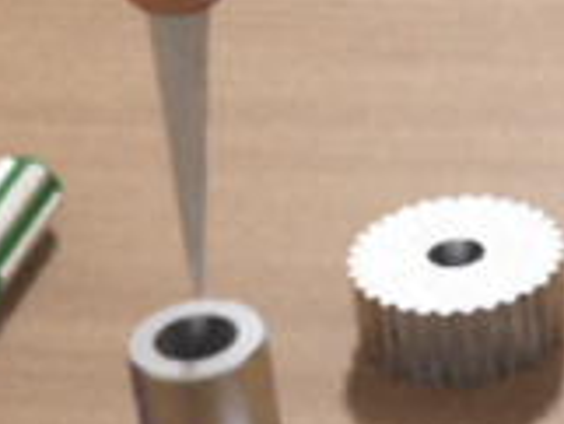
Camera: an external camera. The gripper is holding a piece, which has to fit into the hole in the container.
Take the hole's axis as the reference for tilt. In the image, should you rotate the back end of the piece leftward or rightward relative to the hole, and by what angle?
Leftward, 4°

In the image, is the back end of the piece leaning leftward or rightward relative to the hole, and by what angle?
Rightward, 4°

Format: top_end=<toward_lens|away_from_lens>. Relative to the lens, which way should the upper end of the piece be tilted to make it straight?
top_end=away_from_lens

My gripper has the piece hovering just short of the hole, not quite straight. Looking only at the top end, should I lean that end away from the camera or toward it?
Away from the camera.

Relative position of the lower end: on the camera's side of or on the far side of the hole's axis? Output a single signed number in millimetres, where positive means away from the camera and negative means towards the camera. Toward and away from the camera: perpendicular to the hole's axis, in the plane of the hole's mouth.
3

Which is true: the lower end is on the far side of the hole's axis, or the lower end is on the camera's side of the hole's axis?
Far side

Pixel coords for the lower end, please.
[198, 293]

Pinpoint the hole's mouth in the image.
[196, 337]

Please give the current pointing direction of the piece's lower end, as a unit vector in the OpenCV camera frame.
[-0.01, 0.87, 0.50]

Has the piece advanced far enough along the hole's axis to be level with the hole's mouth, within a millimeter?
No

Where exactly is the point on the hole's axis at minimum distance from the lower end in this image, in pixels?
[191, 310]
